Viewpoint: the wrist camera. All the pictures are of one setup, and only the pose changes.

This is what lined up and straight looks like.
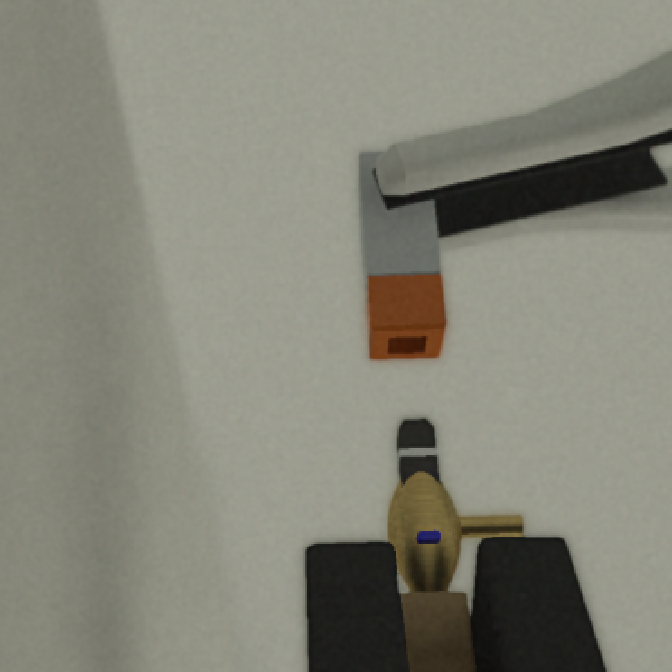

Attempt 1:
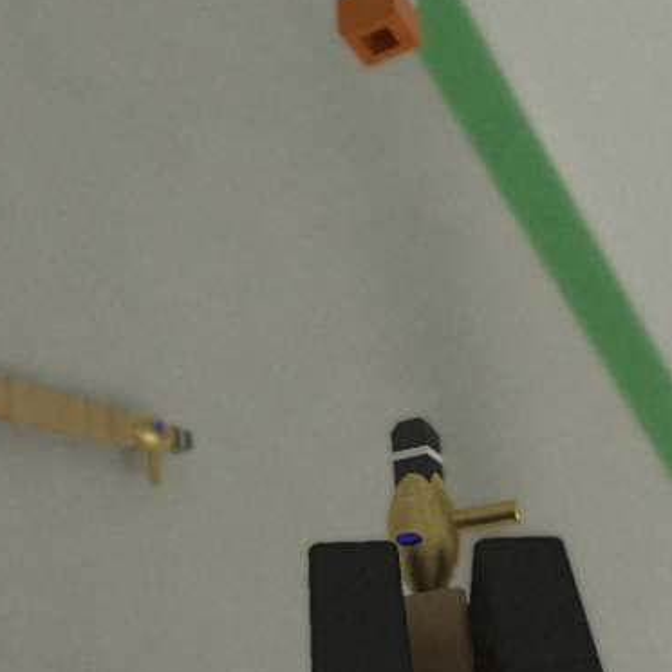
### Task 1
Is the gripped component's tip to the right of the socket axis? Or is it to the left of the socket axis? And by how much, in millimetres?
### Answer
0.0 mm
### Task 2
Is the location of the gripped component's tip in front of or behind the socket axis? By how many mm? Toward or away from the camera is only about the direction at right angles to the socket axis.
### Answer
0.1 mm behind
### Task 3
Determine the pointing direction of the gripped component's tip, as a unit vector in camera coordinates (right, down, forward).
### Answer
[-0.02, -0.86, 0.51]

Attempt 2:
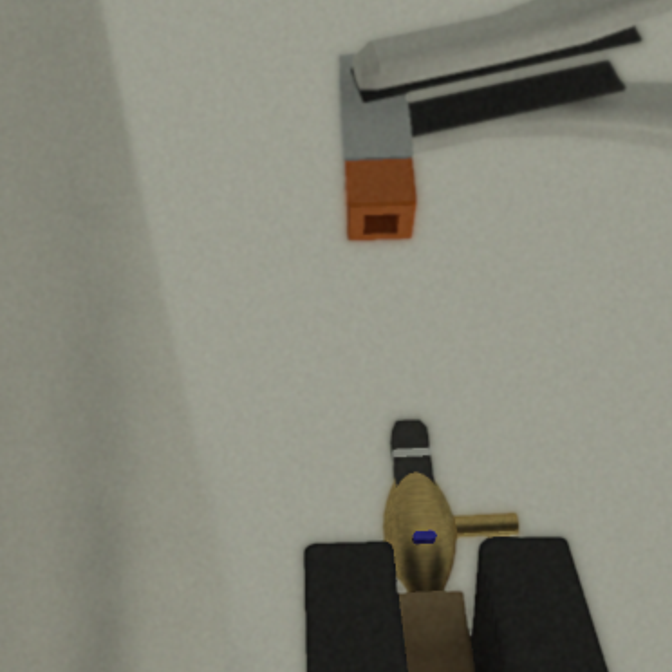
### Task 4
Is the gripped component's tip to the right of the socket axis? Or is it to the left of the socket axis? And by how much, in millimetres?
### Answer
1.0 mm right
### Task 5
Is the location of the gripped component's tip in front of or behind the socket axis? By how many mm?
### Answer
0.7 mm in front
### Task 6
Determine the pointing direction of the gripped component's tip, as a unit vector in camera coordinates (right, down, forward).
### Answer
[-0.04, -0.86, 0.51]
